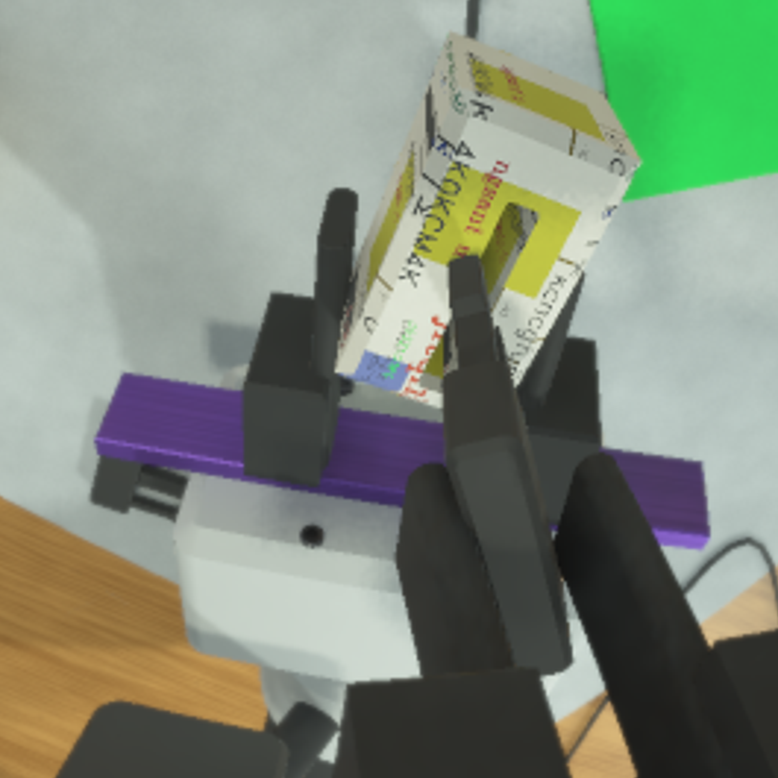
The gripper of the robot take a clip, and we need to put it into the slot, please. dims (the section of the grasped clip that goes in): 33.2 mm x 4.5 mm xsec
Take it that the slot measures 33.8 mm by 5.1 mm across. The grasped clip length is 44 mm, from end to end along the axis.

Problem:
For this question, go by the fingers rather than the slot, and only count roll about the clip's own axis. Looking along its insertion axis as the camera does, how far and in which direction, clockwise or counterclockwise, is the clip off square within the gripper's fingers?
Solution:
It's 22.1° counterclockwise off square in the fingers.
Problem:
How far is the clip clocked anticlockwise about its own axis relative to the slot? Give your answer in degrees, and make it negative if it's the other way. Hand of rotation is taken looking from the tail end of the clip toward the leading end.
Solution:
+38.7
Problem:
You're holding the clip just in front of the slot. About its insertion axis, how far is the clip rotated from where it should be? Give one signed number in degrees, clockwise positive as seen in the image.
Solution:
-38.7°
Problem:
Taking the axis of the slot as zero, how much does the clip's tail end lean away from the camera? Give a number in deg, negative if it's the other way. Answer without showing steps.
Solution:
-1.0
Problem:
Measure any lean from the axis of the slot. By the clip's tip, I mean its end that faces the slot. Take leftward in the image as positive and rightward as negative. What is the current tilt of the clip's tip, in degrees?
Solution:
1.8°
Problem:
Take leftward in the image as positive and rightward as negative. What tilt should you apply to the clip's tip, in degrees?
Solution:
-1.8°
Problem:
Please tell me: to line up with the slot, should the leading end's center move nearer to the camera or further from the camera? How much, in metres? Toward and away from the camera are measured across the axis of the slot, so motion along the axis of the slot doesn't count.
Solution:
0.0032 m nearer
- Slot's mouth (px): (475,304)
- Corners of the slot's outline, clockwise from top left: (508,200), (541,213), (445,395), (415,385)
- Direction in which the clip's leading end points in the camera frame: [0.17, -0.54, 0.82]
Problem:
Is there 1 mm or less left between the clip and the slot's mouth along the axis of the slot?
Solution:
No
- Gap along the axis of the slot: 0.0065 m
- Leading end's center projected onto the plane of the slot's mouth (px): (486,322)
